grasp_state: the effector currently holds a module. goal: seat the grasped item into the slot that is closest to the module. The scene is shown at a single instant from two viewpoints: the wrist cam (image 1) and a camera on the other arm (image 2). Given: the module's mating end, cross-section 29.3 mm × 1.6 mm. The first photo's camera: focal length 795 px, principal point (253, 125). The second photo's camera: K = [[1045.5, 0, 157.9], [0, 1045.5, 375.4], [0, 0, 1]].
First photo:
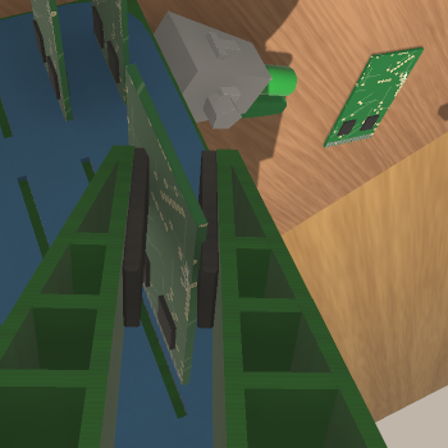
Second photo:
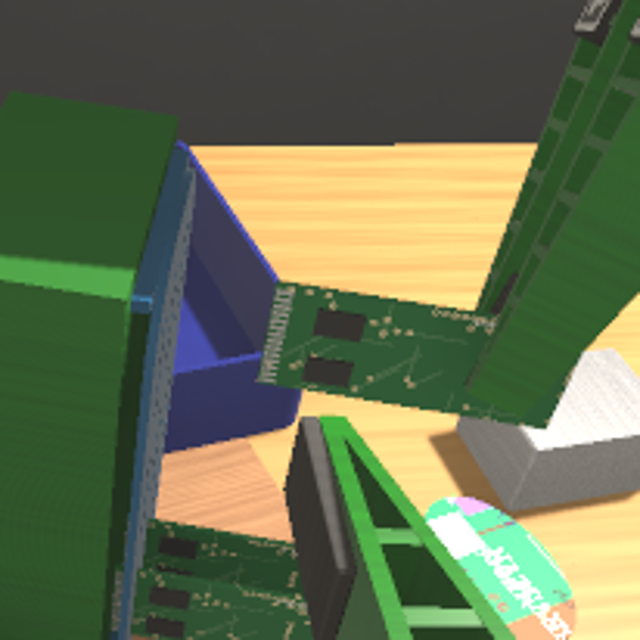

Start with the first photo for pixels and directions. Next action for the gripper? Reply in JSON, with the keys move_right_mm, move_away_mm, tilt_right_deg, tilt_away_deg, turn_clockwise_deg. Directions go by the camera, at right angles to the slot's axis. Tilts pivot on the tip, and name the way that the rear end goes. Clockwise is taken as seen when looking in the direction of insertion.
{"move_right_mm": 0.0, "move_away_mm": 0.1, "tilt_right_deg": 0, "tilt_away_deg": 0, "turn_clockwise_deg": 0}
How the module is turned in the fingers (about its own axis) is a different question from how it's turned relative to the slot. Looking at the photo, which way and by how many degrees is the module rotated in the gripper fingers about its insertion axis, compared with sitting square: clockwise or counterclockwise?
counterclockwise, 23°
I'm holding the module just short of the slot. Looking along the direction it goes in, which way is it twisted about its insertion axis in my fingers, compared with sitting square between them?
Counterclockwise
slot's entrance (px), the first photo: (159, 355)
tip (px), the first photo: (160, 320)
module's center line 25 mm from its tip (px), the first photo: (161, 268)
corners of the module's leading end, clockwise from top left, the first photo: (133, 262), (140, 259), (189, 383), (181, 386)
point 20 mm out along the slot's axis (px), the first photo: (160, 323)
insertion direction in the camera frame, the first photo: [-0.10, 0.58, 0.81]
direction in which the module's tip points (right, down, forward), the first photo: [-0.10, 0.58, 0.81]
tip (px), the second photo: (266, 333)
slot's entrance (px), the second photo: (171, 318)
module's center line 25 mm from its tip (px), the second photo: (376, 351)
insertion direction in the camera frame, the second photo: [-0.99, -0.16, 0.06]
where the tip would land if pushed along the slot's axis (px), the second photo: (171, 317)
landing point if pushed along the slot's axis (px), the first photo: (159, 356)
